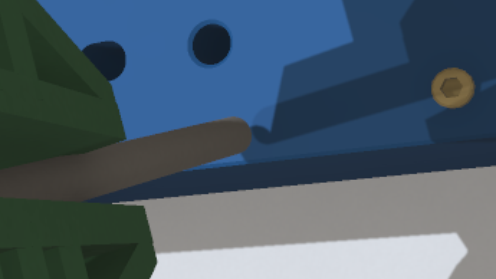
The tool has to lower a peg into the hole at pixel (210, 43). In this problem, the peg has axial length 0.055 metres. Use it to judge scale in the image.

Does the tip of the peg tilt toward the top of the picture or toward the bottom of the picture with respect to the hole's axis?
Up

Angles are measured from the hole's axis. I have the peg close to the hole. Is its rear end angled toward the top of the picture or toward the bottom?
Bottom

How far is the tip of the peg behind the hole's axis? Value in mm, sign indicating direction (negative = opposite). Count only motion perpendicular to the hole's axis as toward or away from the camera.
-7.6
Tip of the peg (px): (233, 135)
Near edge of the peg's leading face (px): (251, 140)
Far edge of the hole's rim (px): (191, 39)
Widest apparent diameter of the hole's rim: 42 px
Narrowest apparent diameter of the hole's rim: 38 px
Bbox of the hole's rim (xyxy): [190, 23, 229, 64]
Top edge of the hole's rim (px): (215, 23)
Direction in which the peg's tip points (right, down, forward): [0.53, -0.14, 0.83]
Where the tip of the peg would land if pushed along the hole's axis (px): (247, 137)
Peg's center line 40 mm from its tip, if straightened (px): (54, 106)
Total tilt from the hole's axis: 9°
